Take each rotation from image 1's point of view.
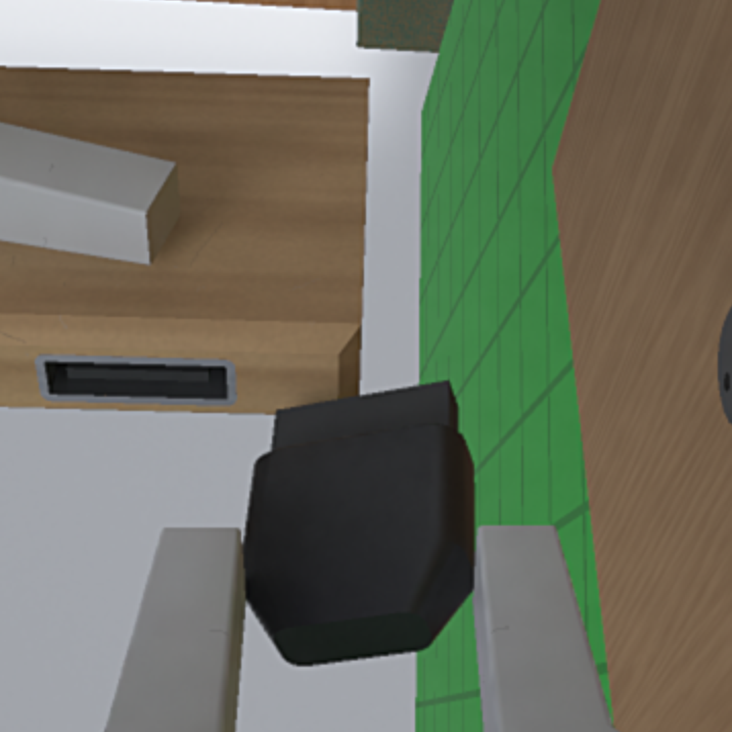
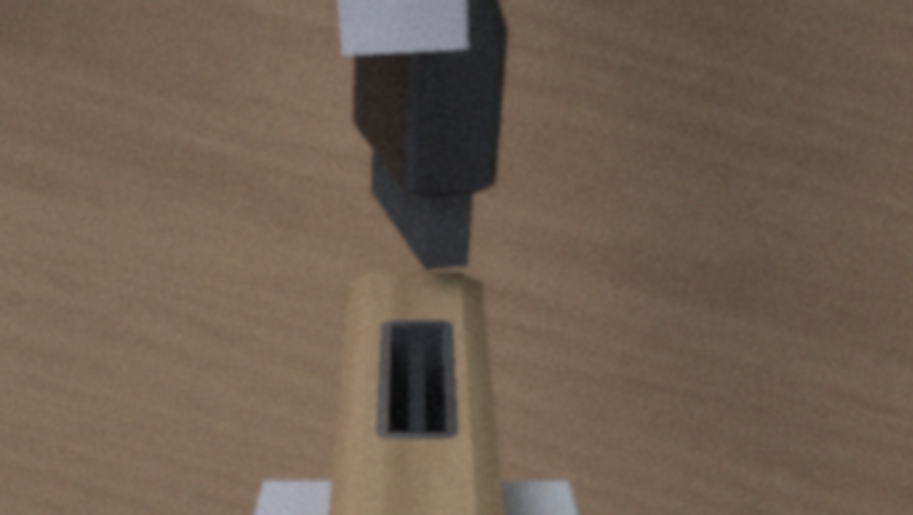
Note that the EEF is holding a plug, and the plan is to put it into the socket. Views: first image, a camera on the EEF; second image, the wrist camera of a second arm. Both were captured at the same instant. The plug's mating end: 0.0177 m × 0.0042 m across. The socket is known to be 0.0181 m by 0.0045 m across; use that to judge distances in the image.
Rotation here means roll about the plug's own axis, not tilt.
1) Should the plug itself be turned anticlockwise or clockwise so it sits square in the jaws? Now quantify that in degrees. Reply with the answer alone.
Clockwise, 16°
